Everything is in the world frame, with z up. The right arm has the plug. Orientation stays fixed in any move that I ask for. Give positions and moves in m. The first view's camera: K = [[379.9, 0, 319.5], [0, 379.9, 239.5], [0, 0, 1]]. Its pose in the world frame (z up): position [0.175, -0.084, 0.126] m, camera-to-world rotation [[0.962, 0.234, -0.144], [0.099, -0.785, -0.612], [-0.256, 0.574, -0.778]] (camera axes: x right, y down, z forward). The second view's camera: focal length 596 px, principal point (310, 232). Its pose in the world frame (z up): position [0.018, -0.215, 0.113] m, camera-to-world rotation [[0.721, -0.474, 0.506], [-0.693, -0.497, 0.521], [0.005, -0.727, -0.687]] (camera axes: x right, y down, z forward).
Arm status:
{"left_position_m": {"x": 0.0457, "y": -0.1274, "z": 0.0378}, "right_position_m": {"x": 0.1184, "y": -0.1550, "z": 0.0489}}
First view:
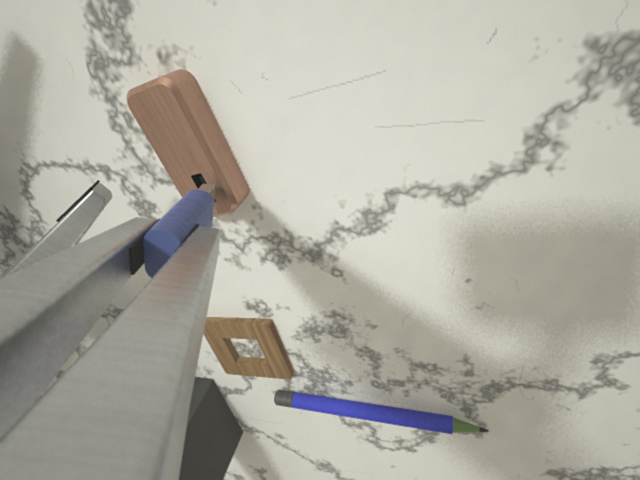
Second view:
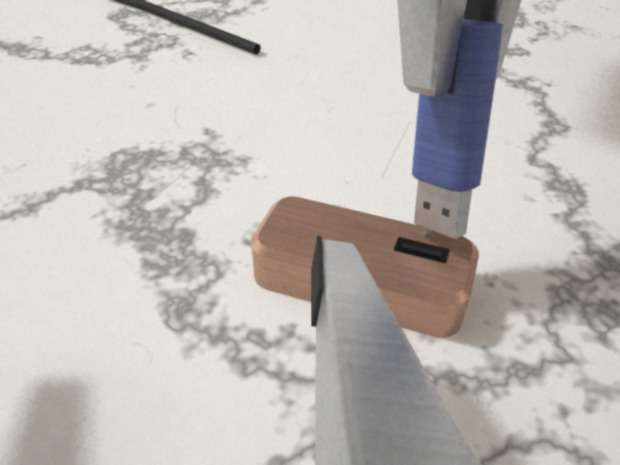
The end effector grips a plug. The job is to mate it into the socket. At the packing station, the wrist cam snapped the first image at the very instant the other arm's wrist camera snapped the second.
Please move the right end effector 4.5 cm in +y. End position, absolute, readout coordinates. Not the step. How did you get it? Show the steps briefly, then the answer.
Now at {"x": 0.1184, "y": -0.1550, "z": 0.0489}
Move by {"x": 0.0000, "y": 0.0450, "z": 0.0000}
x: 0.1184 + 0.0000 = 0.1184
y: -0.1550 + 0.0450 = -0.1100
z: 0.0489 + 0.0000 = 0.0489
So: {"x": 0.1184, "y": -0.1100, "z": 0.0489}
